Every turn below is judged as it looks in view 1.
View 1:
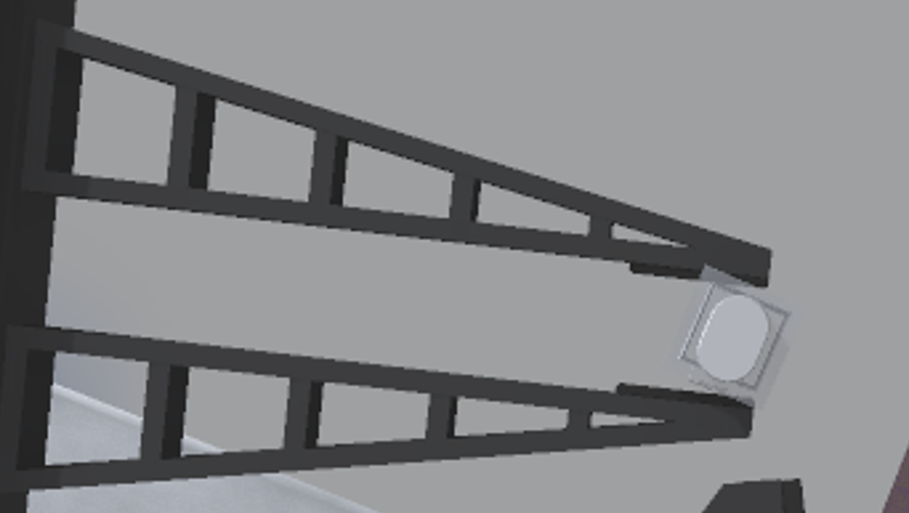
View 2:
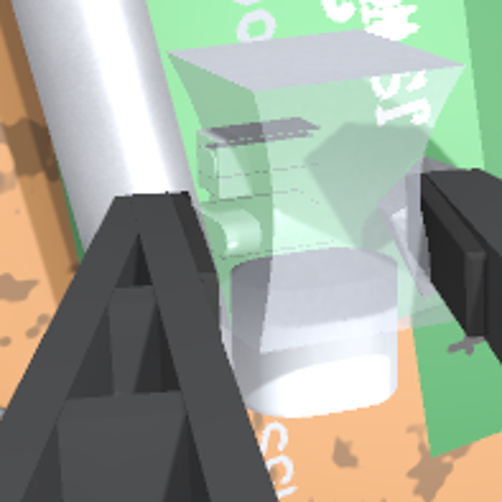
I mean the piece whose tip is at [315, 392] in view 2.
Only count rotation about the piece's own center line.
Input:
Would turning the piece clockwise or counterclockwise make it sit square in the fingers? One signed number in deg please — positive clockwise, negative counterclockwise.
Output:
-17

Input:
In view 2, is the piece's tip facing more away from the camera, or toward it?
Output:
Away
